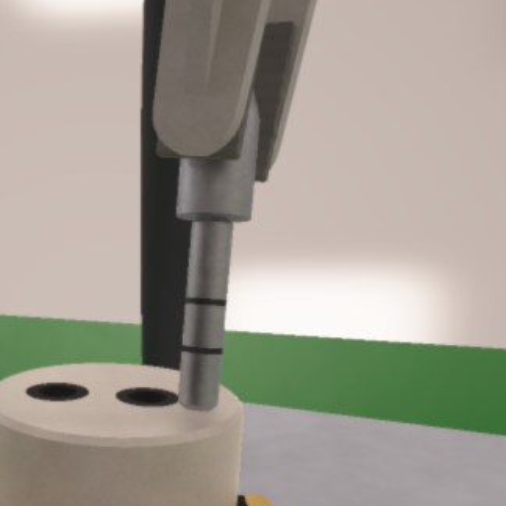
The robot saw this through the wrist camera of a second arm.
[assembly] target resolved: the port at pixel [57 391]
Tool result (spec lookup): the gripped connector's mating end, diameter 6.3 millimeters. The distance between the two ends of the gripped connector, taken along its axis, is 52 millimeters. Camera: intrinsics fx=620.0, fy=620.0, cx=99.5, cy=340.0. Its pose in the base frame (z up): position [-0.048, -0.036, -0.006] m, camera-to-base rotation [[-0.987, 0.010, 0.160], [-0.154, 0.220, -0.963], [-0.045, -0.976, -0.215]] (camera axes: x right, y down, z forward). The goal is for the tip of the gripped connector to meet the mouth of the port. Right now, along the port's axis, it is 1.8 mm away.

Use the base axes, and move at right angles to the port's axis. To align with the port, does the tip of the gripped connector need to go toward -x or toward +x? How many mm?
24.8 mm +x
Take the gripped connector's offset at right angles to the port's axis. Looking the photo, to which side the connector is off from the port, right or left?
Right
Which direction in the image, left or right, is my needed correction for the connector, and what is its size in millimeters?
Left, 23.7 mm
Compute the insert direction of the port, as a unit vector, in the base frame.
[0.07, 0.02, -1.00]
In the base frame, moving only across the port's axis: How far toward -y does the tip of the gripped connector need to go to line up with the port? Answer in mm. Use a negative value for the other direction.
9.5
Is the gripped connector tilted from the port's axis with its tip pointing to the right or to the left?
Left
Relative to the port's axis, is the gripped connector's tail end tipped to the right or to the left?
Right
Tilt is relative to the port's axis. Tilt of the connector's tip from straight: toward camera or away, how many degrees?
Toward, 8°
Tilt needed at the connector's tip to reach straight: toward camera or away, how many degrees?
Away, 8°
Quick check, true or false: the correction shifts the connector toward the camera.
False
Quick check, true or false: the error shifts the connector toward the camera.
True
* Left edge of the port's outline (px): [38, 390]
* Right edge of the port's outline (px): [76, 392]
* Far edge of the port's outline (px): [59, 386]
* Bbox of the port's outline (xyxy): [37, 386, 76, 397]
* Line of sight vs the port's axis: 73 degrees
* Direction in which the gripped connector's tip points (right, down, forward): [-0.07, 0.99, 0.08]
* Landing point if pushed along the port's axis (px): [196, 419]
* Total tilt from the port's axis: 8 degrees
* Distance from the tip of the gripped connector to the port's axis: 26.6 mm
